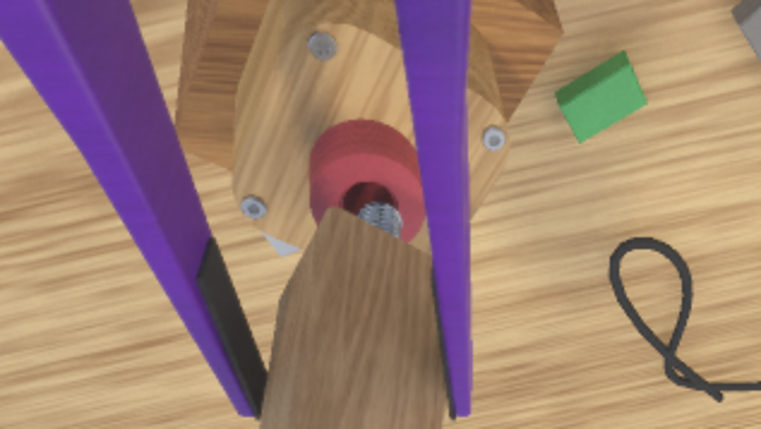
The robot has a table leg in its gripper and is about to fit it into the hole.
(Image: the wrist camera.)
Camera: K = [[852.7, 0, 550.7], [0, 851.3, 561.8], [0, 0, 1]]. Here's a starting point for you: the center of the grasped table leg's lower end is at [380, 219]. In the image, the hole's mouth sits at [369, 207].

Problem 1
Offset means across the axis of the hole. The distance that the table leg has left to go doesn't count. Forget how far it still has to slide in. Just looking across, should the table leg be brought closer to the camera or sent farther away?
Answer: closer

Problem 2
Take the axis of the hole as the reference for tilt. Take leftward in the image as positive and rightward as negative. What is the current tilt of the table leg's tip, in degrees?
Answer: -9°

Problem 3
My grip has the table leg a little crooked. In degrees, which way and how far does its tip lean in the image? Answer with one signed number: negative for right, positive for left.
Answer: -9°

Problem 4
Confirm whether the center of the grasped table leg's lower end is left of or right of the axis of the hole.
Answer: right

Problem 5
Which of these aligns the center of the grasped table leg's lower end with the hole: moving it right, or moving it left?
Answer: left
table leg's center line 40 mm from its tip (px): [357, 376]
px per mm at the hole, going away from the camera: 4.8
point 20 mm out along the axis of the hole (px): [375, 279]
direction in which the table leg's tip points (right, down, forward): [-0.01, -0.85, 0.52]
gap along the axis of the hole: 1.3 mm
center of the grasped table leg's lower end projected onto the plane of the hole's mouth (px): [380, 214]
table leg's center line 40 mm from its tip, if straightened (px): [396, 374]
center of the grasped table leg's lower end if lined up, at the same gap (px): [369, 211]
